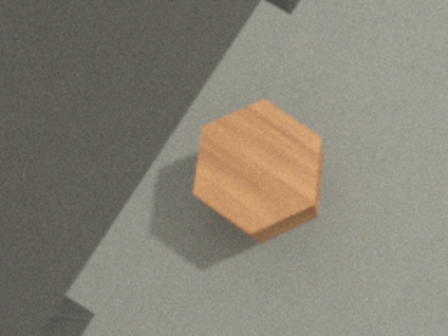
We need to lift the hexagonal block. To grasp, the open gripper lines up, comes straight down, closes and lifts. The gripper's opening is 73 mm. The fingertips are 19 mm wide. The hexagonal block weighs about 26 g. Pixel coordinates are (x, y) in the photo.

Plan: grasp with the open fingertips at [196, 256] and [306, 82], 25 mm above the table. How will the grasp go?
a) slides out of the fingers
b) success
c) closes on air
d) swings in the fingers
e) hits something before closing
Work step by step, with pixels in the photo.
Way in: clear.
The fingers overlap it by 4 mm from their tips.
Width at the pads: 42 mm
Once gripped, the pads press on it head-on.
Weight: about 26 g
Center of mass: [262, 174], 2 mm horizontally from the middle of where it's gripped
The pads can hold that.
Answer: b
